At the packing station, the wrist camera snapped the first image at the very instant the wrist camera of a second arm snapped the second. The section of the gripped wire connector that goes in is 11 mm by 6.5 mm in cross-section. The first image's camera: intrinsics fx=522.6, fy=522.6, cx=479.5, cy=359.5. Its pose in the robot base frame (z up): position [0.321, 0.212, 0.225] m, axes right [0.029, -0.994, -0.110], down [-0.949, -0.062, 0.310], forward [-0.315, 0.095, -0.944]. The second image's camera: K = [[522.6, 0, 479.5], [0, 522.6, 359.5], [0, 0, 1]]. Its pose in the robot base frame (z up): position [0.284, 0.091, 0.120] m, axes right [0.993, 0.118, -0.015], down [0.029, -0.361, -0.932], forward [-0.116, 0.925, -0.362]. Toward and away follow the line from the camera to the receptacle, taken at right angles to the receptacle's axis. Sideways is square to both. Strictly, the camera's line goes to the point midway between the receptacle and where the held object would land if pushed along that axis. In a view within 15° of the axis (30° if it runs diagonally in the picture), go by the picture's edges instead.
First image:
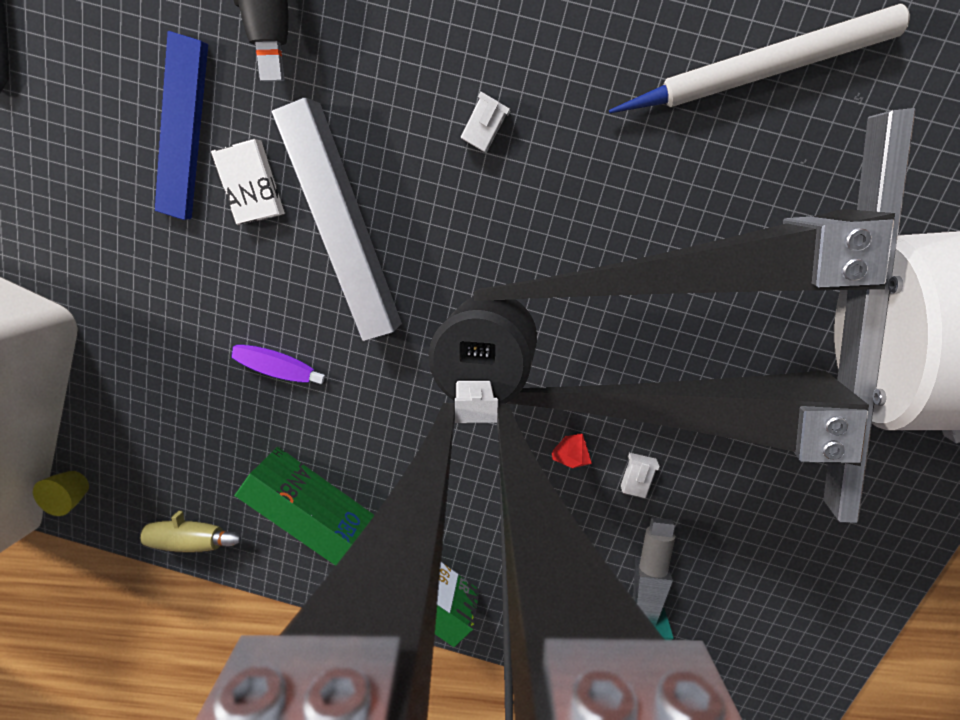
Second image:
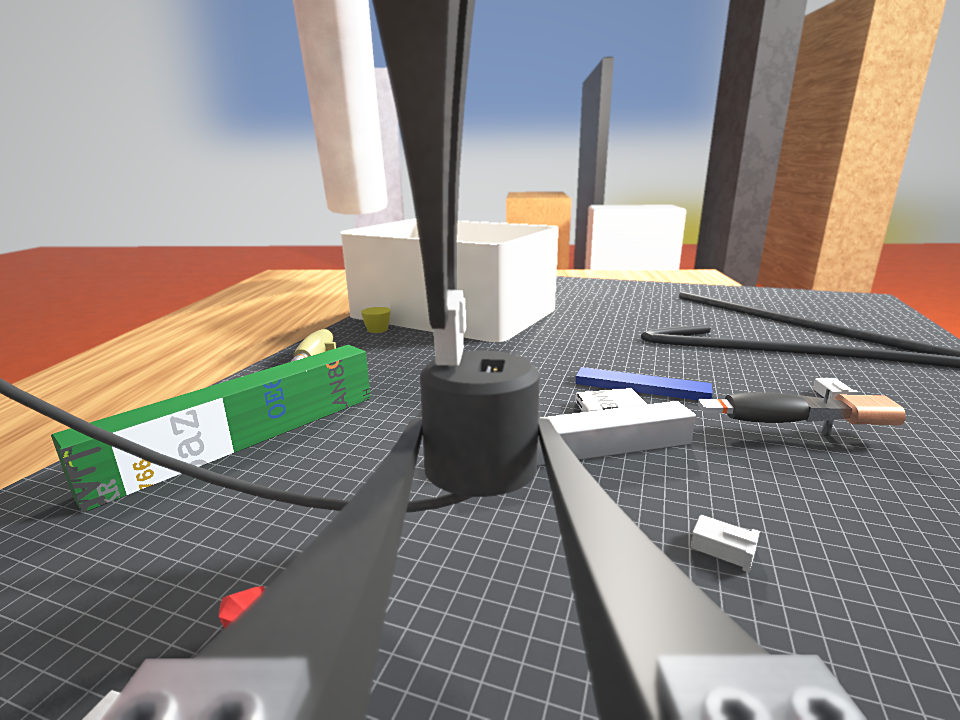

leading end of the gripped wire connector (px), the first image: (473, 390)
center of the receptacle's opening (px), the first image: (477, 353)
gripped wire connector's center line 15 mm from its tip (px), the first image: (475, 408)
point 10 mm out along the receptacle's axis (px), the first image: (471, 362)
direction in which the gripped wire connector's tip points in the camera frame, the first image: [-0.05, -0.30, 0.95]
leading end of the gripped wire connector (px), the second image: (449, 356)
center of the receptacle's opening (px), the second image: (491, 365)
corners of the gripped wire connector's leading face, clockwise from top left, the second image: (441, 346), (463, 347), (458, 366), (435, 365)
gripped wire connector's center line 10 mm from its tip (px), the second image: (448, 325)
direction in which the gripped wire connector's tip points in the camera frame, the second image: [0.02, 0.86, 0.51]
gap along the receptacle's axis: 2.3 mm
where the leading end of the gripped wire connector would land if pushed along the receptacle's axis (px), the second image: (450, 363)
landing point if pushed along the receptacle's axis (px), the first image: (474, 387)

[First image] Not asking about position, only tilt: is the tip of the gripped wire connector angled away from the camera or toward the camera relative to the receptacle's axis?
away

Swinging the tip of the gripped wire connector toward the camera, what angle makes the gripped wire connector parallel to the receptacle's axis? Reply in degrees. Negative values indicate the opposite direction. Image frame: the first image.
+6

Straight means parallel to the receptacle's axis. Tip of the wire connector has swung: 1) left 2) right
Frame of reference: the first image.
1

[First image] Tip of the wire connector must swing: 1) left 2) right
2

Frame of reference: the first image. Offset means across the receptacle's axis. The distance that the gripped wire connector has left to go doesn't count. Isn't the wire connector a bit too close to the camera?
No

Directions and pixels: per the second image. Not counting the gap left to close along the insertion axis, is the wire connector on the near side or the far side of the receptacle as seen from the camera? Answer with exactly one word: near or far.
far

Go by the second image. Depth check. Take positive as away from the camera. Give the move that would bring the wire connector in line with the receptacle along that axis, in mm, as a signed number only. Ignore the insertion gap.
-2.2
